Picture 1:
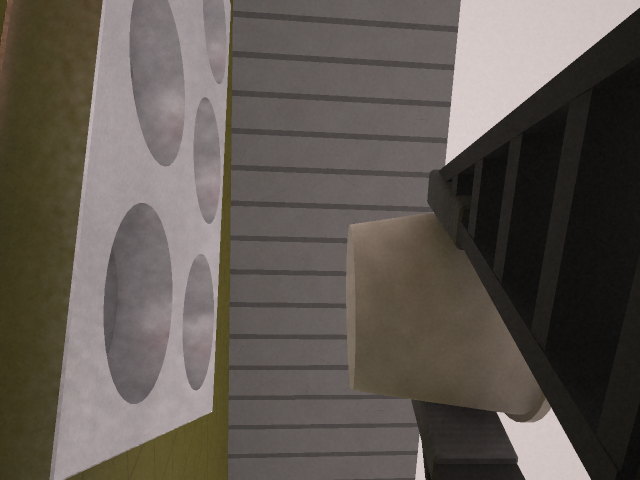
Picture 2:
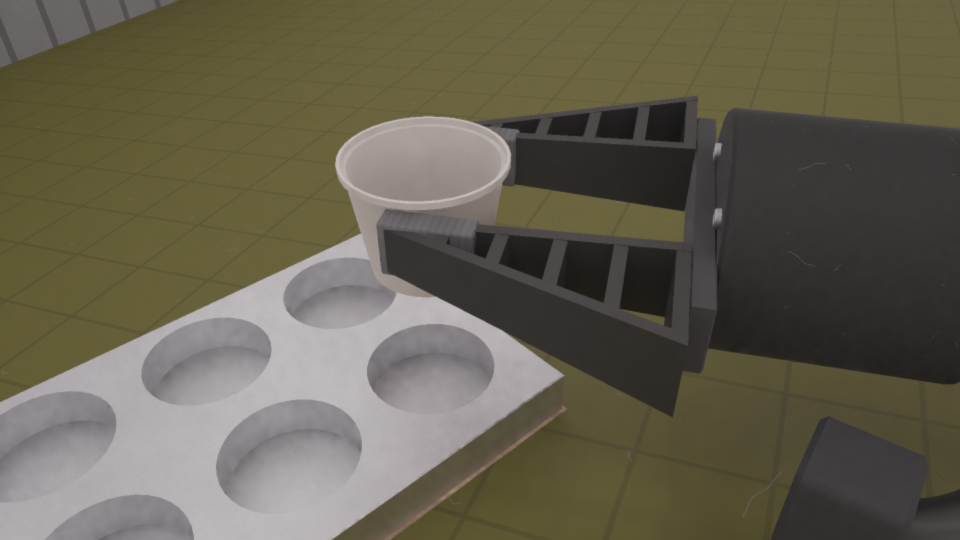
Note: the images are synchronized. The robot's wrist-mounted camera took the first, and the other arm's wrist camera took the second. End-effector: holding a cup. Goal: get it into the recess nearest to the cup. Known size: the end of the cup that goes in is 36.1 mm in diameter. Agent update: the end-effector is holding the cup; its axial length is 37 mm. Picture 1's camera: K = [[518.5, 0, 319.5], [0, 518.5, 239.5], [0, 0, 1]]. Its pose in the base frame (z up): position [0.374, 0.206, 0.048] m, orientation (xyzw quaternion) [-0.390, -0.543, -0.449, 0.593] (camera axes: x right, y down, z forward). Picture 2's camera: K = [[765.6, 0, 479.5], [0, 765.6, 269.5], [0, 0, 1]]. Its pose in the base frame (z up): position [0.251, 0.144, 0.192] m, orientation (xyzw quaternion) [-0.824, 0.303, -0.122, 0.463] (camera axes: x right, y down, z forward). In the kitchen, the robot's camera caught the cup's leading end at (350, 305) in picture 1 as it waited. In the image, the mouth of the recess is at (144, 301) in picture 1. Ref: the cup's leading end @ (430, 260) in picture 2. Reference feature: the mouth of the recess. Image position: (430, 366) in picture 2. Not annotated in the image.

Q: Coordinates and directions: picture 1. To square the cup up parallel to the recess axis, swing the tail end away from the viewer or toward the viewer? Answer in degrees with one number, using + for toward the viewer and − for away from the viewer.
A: 0

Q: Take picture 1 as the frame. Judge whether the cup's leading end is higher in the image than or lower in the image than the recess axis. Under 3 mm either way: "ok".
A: ok

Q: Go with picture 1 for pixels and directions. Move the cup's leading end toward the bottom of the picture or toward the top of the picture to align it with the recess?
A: up

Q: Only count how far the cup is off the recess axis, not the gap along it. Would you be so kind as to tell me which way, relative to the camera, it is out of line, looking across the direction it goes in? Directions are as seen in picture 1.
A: Toward the camera

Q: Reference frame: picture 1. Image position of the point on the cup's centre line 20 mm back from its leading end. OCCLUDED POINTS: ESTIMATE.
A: (440, 305)

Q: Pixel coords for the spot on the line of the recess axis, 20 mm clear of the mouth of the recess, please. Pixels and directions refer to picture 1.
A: (233, 301)

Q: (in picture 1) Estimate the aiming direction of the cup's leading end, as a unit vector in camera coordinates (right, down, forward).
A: [-1.00, 0.00, 0.00]

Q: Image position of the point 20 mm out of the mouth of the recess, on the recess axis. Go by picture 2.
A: (427, 322)

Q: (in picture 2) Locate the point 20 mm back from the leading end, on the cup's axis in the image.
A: (426, 206)

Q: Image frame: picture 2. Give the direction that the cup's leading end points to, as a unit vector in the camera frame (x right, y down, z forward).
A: [0.01, 0.79, 0.61]

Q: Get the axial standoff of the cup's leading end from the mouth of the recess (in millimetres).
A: 46.2

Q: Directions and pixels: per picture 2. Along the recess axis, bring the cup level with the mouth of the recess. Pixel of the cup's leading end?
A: (436, 366)

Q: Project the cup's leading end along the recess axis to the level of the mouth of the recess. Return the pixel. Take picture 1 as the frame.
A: (141, 305)
